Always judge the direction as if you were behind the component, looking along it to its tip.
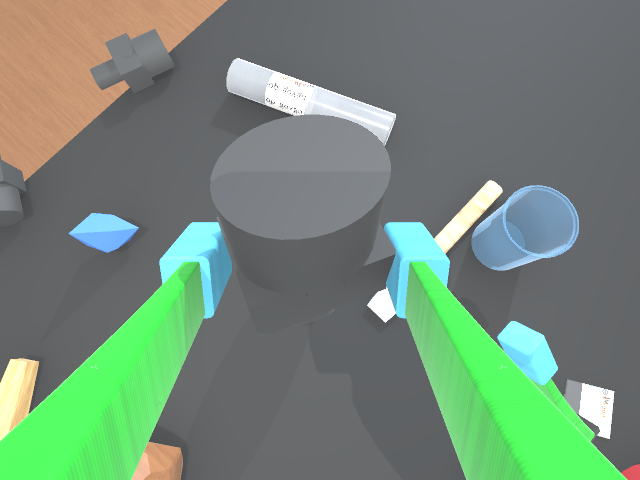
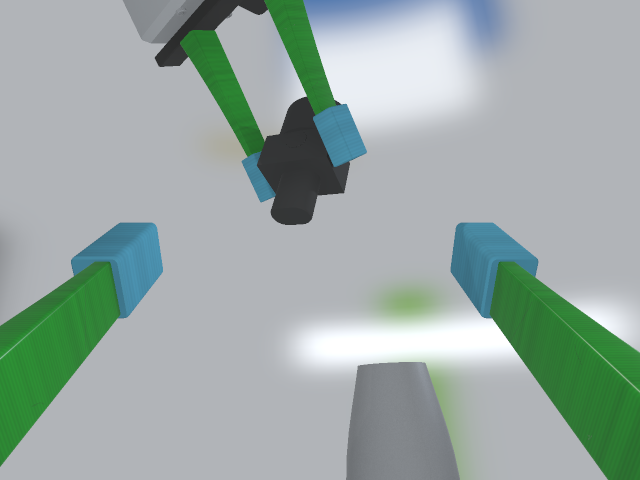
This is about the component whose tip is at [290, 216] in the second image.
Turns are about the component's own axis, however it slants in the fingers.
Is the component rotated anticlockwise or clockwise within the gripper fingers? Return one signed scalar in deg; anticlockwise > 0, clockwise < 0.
22
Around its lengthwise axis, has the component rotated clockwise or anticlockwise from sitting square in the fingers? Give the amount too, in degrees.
Anticlockwise, 22 degrees
